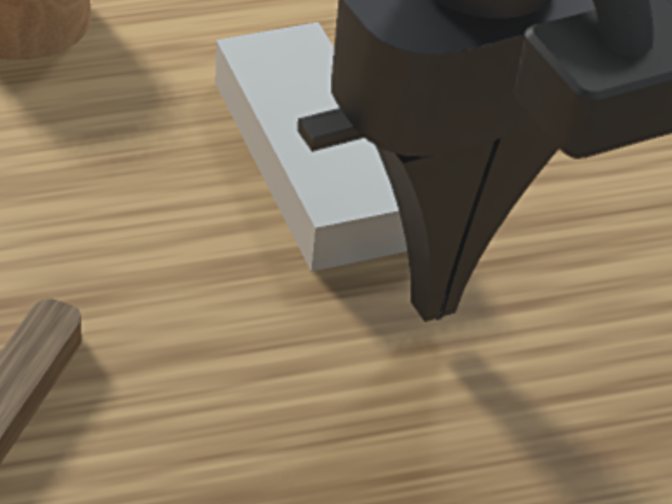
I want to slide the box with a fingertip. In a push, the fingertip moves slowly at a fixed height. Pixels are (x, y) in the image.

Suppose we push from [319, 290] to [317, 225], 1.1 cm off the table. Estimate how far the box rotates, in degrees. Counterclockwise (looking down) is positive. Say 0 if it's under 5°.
0
